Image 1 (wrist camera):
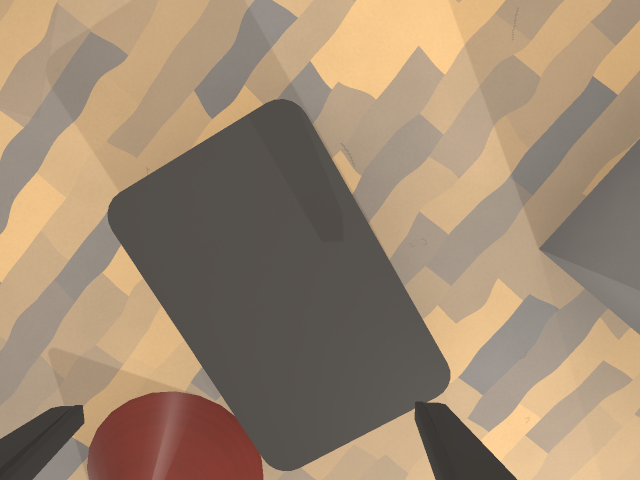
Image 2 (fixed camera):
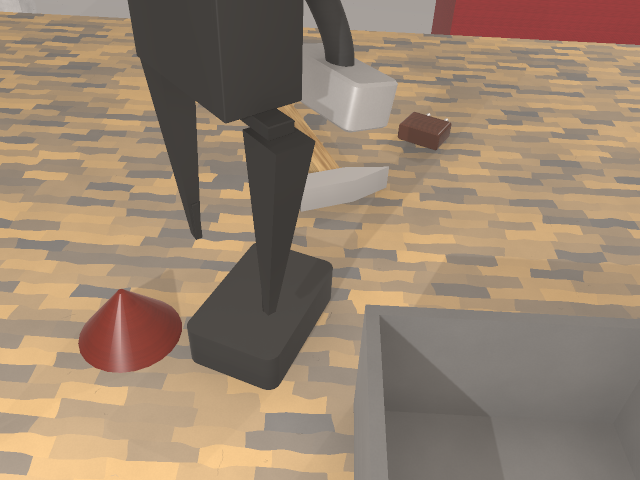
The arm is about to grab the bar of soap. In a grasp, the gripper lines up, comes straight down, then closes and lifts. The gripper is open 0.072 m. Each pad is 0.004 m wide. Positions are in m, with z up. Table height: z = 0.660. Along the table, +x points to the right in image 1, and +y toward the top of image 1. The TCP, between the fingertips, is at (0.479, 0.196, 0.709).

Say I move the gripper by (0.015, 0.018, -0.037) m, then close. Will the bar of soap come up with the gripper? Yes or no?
No
